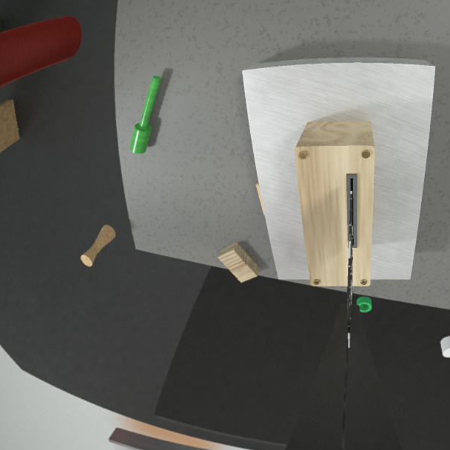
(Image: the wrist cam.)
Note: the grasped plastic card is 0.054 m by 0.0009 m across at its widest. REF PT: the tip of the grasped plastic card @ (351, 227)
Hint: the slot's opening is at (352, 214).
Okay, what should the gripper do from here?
It's lined up and straight, so slide it straight in.
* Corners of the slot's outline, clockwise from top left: (350, 179), (353, 179), (353, 244), (351, 244)
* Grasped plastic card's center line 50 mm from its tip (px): (350, 282)
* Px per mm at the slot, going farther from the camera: 1.2
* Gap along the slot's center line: 14 mm
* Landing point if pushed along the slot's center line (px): (352, 214)
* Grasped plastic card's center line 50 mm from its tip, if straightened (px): (350, 281)
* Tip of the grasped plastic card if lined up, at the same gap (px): (351, 226)
